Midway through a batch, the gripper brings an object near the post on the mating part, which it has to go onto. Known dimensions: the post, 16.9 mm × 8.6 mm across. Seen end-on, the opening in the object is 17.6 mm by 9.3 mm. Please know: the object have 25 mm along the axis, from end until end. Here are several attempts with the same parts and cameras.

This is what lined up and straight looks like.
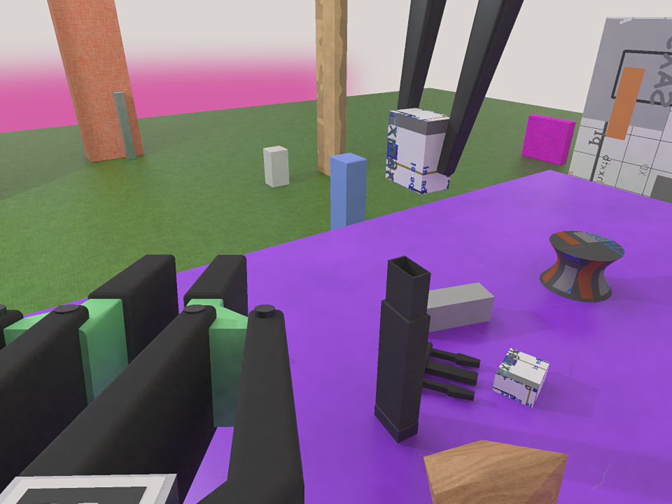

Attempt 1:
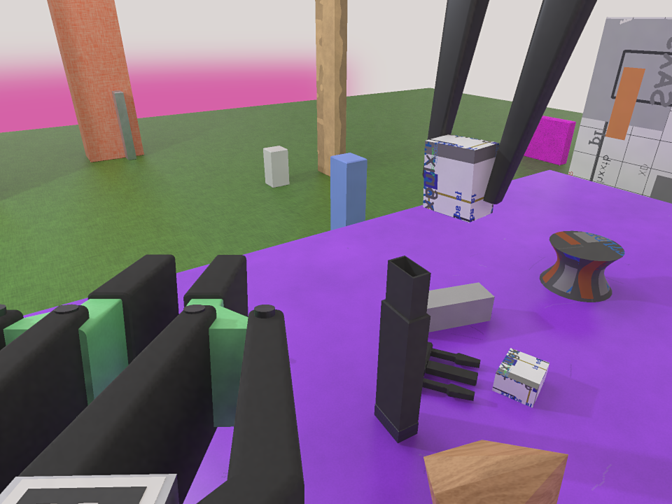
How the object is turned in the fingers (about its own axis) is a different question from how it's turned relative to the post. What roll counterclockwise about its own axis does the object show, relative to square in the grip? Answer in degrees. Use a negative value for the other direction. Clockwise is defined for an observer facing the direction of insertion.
-1
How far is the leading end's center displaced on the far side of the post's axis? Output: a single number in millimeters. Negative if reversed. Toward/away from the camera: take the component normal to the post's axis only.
-4
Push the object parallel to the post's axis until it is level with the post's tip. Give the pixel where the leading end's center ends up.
(448, 276)

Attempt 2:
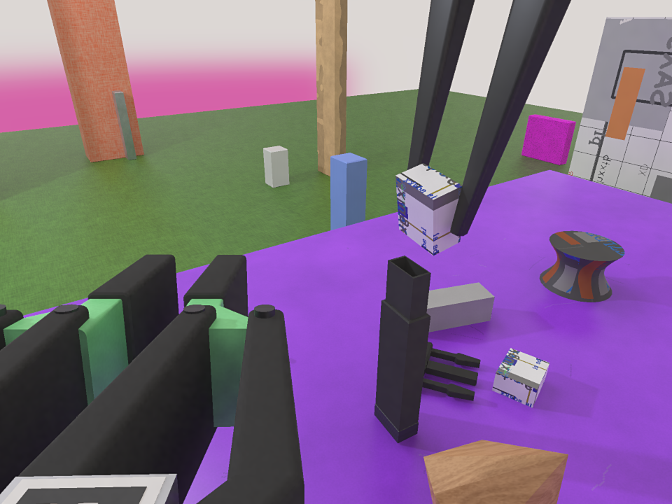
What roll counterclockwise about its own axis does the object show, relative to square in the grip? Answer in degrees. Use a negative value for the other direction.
-1
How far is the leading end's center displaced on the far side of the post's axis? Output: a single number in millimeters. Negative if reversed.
0
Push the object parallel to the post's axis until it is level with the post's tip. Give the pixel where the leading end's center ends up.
(425, 268)

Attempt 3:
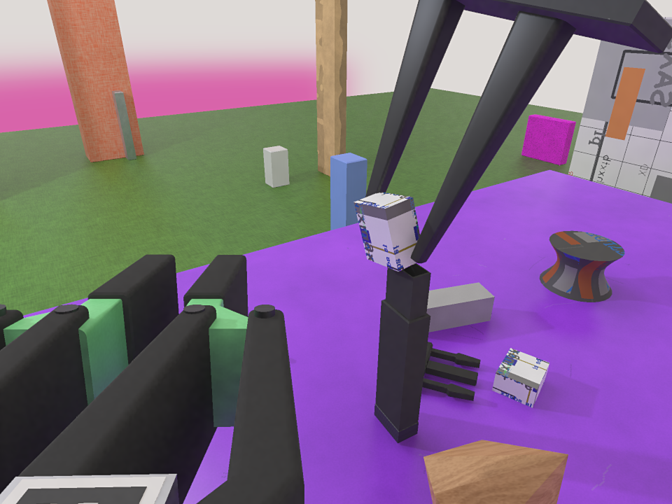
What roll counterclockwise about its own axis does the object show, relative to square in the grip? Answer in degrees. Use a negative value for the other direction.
-1
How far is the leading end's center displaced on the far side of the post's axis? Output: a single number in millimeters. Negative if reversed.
-4
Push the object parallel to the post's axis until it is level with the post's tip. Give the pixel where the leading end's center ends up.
(394, 269)

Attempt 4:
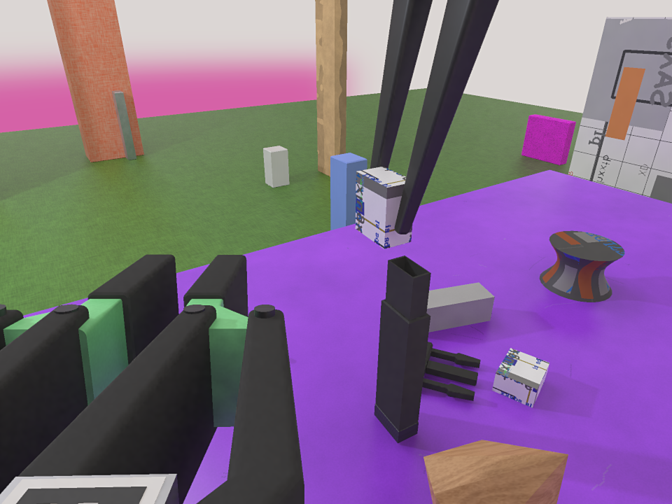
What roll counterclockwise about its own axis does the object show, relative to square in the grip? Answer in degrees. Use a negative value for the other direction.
9
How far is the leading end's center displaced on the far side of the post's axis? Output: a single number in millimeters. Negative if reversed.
4
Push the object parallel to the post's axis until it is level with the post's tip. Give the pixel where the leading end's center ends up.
(381, 260)

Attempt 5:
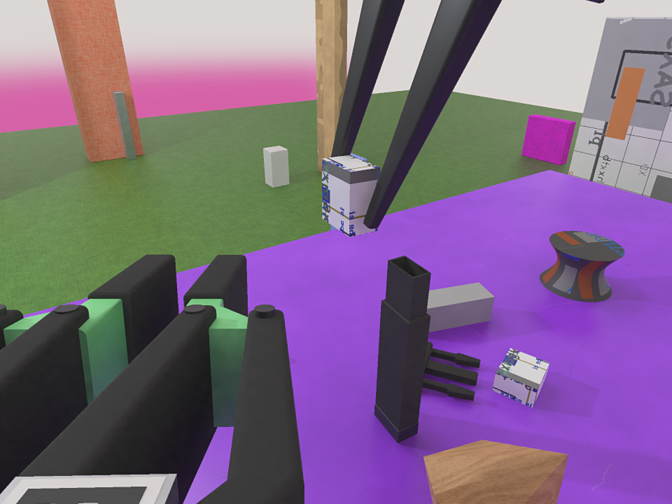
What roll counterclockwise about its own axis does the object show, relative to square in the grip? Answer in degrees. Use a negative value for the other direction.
0
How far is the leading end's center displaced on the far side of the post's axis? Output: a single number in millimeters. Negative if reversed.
1
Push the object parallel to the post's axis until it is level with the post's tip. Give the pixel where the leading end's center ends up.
(348, 262)

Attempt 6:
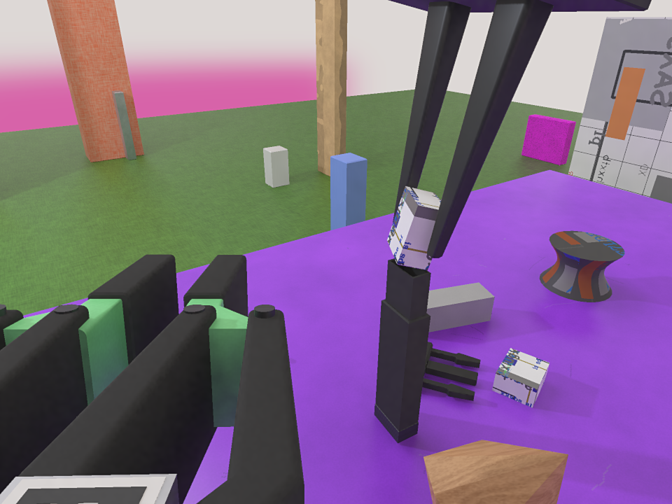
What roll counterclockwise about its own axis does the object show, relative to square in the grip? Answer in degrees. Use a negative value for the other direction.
-15
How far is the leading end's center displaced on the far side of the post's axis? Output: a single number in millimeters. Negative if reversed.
3
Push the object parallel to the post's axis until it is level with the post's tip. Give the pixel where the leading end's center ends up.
(405, 263)

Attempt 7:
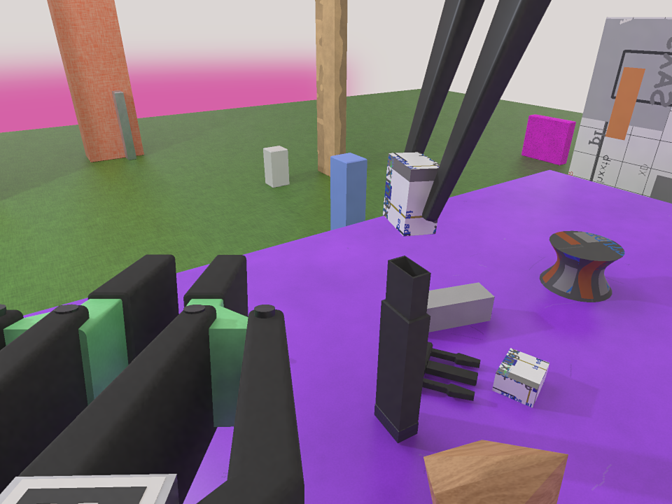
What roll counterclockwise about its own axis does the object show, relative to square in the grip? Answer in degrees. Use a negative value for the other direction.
0
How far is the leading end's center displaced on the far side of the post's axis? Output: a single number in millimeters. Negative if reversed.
-2
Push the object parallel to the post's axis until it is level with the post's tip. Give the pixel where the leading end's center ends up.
(404, 268)
